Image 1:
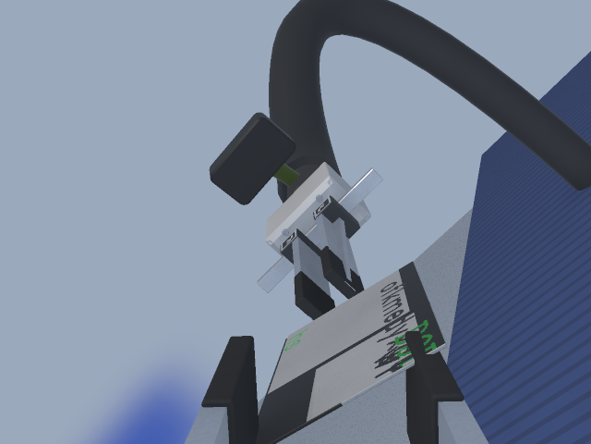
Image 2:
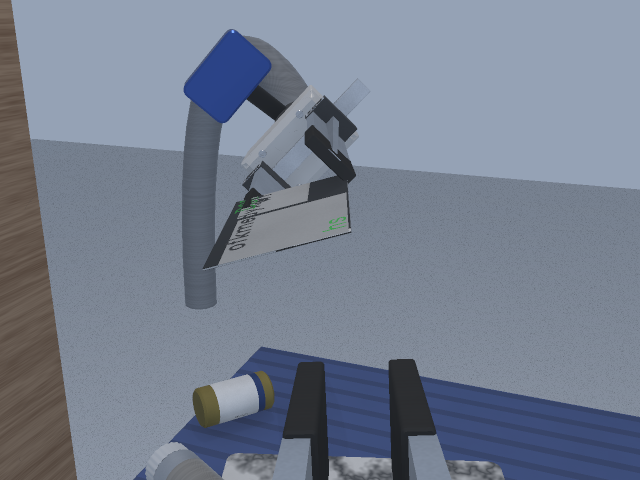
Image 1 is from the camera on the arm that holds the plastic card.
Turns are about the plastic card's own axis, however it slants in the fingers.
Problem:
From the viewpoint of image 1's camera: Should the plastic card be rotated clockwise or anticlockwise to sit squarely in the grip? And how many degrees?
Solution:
Clockwise, 31°

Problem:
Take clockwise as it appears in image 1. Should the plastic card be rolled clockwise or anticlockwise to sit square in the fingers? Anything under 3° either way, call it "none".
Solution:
Clockwise

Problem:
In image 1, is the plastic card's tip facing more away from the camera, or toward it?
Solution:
Away

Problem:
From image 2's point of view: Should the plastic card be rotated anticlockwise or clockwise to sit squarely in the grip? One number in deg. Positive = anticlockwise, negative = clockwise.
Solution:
31

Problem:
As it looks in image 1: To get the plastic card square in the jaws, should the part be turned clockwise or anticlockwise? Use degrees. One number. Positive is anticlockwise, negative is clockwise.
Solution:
-31
